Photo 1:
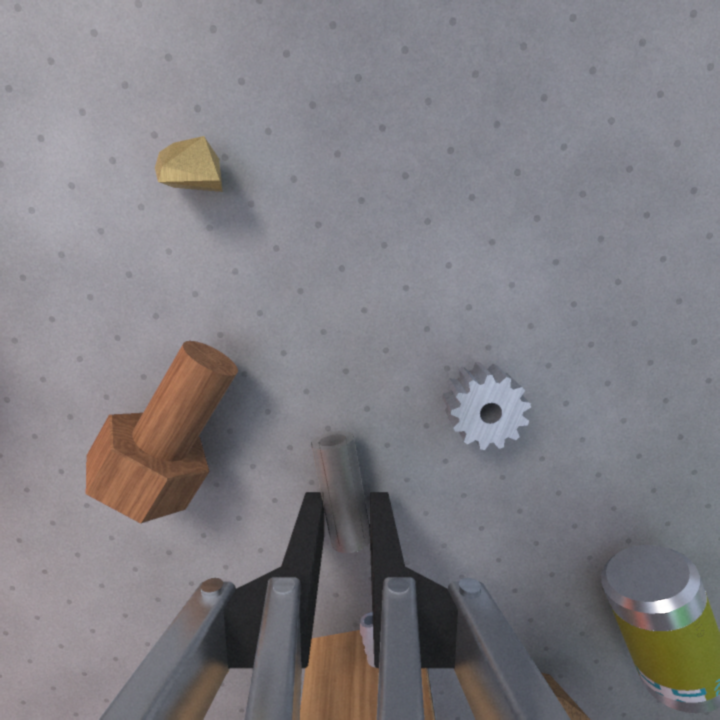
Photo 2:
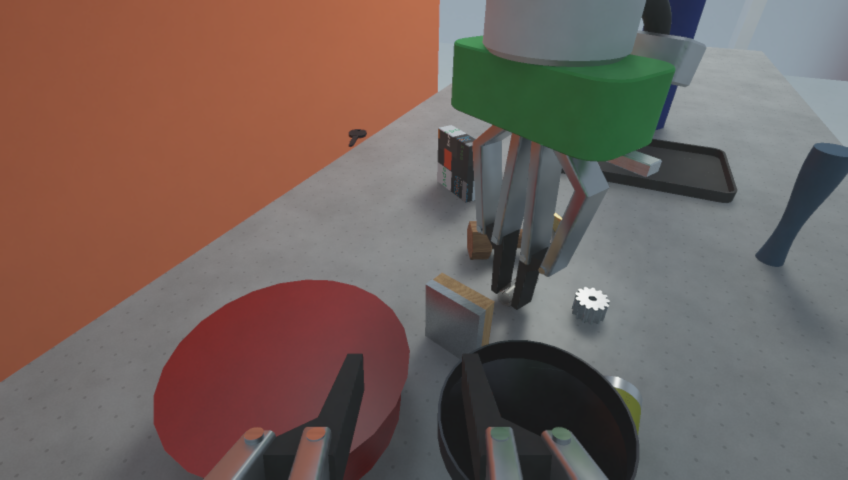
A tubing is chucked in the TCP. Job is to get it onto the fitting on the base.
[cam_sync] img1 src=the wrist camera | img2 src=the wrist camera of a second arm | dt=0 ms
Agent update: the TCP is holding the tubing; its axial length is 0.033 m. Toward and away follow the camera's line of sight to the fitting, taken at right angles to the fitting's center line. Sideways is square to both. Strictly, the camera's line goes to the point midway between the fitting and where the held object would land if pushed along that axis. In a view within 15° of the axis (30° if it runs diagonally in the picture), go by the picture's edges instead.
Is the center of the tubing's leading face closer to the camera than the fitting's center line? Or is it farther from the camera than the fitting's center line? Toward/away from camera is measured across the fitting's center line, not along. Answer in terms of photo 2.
Farther

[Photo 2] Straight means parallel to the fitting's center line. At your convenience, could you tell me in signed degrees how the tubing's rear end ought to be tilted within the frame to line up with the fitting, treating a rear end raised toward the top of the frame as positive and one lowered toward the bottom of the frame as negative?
+3°

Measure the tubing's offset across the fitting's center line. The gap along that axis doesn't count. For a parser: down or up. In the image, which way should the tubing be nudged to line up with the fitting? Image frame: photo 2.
up
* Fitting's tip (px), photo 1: (369, 620)
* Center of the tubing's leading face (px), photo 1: (351, 540)
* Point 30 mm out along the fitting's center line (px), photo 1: (348, 536)
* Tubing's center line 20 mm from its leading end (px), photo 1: (340, 481)
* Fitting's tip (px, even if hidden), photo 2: (483, 315)
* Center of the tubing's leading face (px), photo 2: (504, 299)
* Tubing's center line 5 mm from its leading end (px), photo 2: (508, 295)
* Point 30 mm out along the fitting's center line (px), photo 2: (508, 291)
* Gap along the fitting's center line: 25.6 mm
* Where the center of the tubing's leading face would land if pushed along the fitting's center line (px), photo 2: (483, 319)
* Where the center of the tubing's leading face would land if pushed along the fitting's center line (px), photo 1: (368, 609)

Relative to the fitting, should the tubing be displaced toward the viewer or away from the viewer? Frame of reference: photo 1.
Toward the viewer

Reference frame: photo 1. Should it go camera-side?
Yes.

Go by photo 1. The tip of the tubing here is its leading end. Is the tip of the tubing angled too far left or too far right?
Too far left

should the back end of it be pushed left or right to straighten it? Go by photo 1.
left
